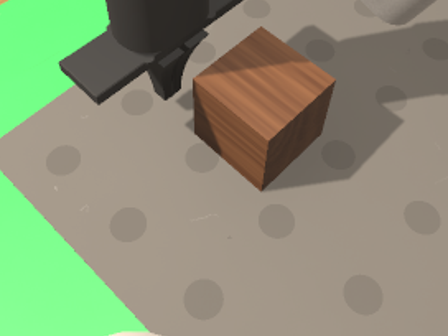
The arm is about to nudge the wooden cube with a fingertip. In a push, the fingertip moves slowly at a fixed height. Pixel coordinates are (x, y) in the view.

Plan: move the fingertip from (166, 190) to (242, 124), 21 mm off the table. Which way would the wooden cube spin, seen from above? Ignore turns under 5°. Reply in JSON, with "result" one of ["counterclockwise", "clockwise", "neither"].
{"result": "neither"}
